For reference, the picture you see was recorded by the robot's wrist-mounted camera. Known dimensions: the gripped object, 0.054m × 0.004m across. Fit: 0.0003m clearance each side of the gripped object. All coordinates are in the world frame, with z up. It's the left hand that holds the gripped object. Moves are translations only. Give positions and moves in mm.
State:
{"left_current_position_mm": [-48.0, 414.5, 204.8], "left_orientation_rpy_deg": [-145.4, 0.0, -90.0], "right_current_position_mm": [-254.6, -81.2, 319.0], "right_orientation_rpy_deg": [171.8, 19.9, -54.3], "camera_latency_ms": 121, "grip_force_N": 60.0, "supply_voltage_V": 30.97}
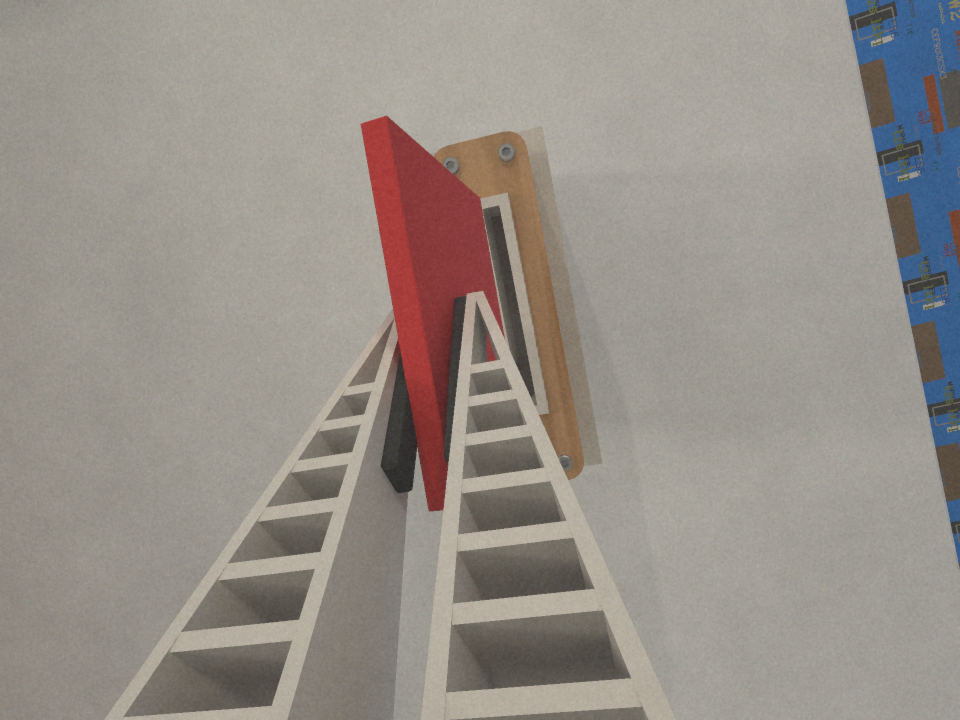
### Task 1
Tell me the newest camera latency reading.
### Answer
121 ms
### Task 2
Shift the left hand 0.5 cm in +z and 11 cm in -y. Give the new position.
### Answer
[-48.0, 304.5, 209.8]
